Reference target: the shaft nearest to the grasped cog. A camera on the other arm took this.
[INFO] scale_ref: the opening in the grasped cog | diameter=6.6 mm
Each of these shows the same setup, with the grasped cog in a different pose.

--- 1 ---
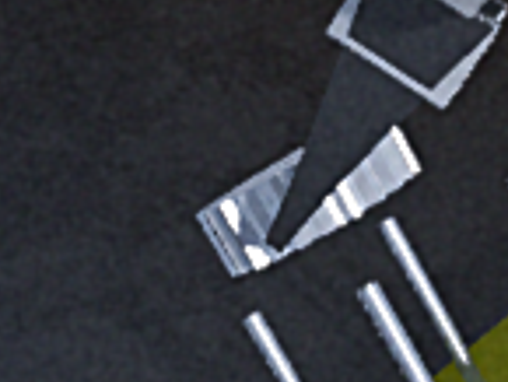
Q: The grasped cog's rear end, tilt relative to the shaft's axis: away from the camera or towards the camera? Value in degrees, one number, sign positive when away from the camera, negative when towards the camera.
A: 0
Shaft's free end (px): (366,286)
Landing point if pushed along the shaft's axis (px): (361,289)
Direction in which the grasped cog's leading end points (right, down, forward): [0.51, 0.85, 0.14]

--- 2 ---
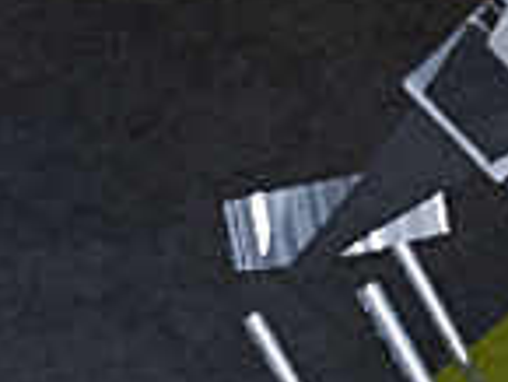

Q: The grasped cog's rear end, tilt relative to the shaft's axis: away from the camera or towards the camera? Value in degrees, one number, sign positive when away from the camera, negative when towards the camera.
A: 5
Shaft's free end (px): (366,286)
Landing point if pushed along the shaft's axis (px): (361,289)
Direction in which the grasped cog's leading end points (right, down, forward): [0.19, 0.97, 0.11]

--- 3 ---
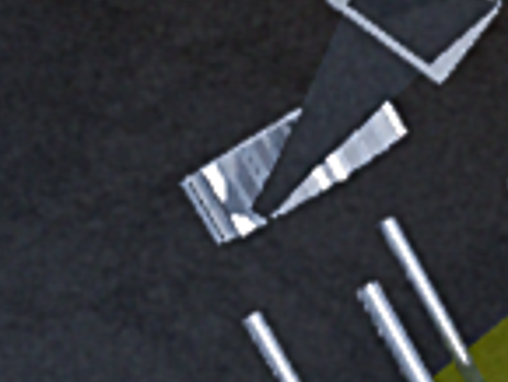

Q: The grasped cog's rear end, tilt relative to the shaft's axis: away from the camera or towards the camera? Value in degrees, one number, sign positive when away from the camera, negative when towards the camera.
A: 0
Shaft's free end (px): (366,286)
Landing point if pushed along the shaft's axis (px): (365,288)
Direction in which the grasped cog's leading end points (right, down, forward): [0.52, 0.84, 0.15]

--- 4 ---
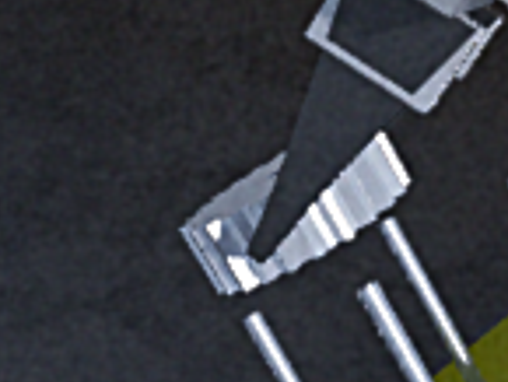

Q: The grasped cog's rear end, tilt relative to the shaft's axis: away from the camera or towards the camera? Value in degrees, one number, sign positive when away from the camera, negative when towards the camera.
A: -5
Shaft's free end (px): (366,286)
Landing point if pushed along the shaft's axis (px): (349,302)
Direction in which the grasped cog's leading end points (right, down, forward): [0.52, 0.82, 0.22]

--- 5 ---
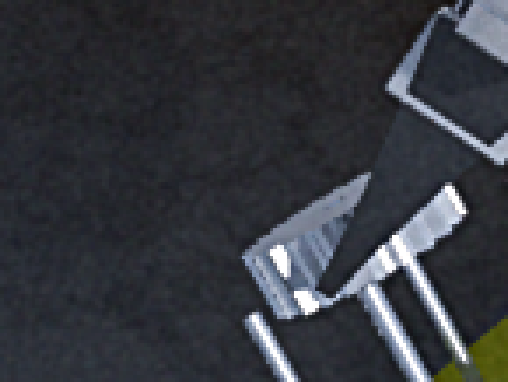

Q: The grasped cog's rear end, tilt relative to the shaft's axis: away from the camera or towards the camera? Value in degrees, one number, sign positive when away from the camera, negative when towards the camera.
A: -1
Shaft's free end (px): (366,286)
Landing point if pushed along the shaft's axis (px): (377,280)
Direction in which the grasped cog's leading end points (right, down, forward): [0.52, 0.84, 0.16]

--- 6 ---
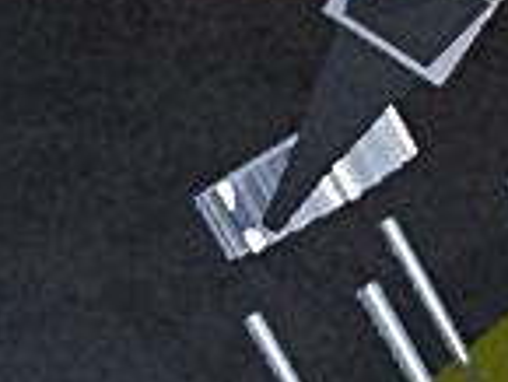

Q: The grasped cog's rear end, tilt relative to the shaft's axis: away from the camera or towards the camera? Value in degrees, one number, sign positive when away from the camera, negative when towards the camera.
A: 0
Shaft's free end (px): (366,286)
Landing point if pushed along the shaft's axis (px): (366,286)
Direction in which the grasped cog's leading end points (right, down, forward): [0.51, 0.85, 0.14]

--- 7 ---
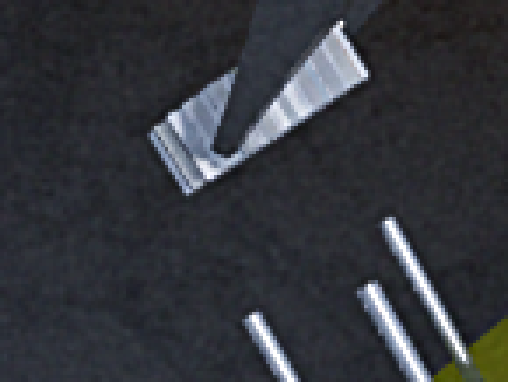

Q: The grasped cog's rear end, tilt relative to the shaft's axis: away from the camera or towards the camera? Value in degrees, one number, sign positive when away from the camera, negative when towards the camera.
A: 2
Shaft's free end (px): (366,286)
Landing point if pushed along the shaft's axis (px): (361,288)
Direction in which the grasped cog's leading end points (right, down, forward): [0.54, 0.83, 0.10]

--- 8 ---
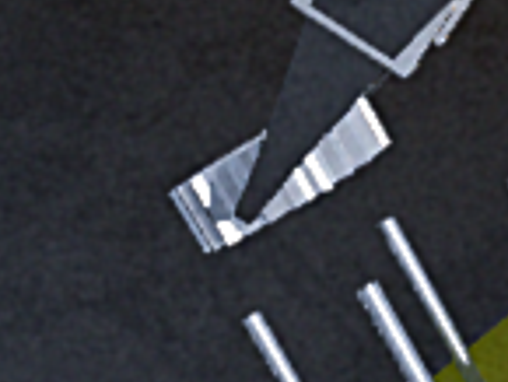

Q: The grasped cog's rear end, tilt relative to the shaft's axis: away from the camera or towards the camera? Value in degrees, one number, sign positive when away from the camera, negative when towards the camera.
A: 0
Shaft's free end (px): (366,286)
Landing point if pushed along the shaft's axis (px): (349,293)
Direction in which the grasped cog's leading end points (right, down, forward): [0.52, 0.84, 0.15]
